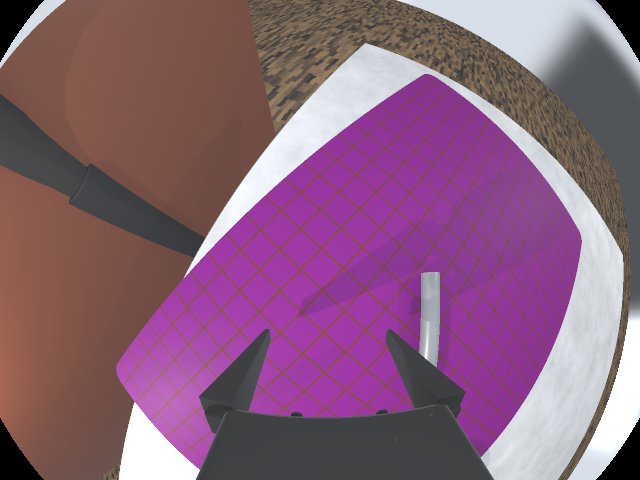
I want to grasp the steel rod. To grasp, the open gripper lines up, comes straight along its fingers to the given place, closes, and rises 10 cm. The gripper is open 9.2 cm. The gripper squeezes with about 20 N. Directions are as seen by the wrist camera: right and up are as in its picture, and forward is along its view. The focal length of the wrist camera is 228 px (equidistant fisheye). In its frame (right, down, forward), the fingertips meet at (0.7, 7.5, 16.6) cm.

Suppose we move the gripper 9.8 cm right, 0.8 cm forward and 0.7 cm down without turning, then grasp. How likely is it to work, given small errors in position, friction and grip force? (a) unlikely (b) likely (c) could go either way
c
